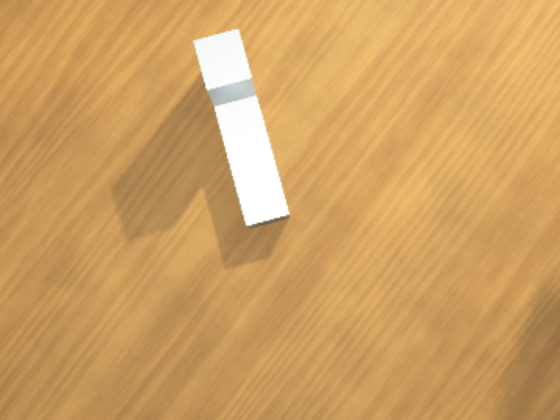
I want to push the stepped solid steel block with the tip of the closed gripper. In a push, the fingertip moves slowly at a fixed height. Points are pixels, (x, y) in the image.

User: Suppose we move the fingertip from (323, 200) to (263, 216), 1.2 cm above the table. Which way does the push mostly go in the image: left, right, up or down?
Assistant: left

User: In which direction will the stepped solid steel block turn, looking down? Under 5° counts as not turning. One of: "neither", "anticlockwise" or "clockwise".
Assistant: clockwise
